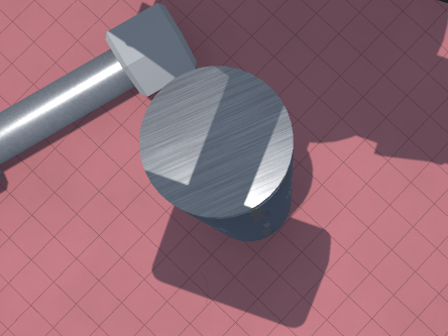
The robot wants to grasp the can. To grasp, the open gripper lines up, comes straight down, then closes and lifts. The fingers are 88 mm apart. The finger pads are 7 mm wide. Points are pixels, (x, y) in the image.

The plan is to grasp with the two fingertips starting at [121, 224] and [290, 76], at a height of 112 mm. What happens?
It's held firmly, and lifts cleanly.
